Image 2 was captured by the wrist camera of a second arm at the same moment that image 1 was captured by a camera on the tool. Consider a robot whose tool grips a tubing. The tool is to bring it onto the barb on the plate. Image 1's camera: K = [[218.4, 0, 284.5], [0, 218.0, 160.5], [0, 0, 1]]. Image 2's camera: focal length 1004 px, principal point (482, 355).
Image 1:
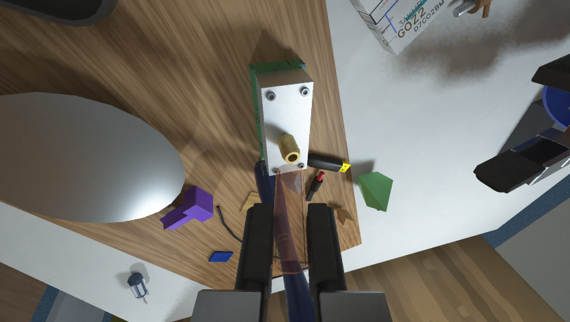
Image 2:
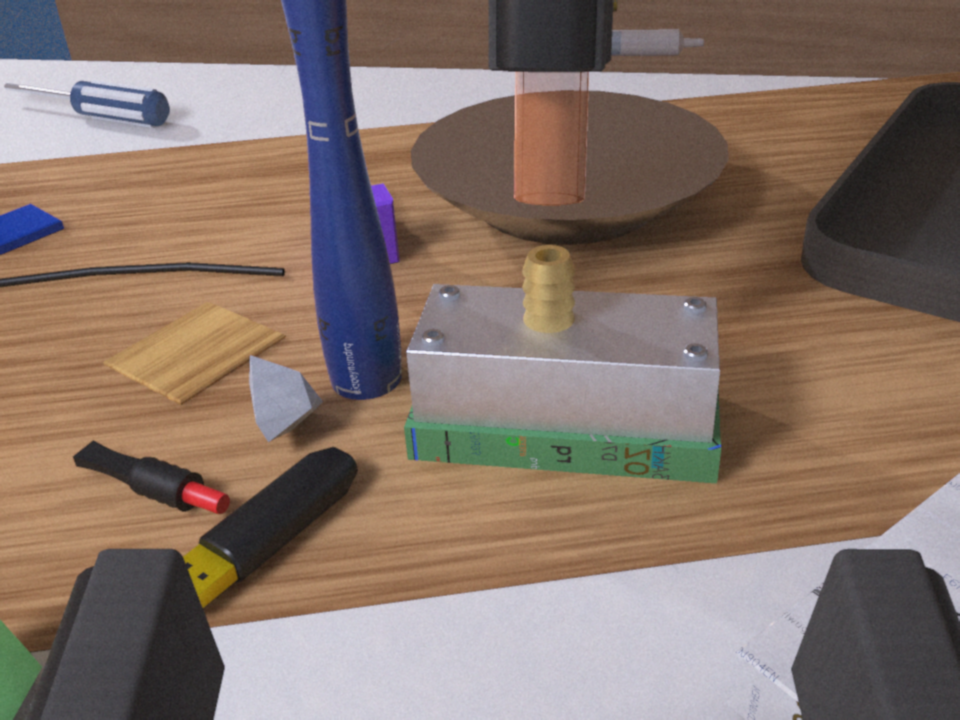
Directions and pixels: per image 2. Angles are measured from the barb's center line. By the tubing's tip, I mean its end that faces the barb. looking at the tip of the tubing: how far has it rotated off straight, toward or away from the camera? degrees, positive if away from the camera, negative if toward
-15.2°
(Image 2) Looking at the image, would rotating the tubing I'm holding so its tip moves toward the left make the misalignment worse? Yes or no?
Yes
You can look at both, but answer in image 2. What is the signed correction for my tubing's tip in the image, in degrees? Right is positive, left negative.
1.6°
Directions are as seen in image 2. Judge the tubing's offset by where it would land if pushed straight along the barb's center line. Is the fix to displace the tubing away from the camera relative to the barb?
No
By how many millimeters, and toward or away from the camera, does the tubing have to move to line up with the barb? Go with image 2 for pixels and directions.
5.3 mm toward the camera.
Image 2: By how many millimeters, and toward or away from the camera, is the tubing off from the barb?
5.3 mm away from the camera.
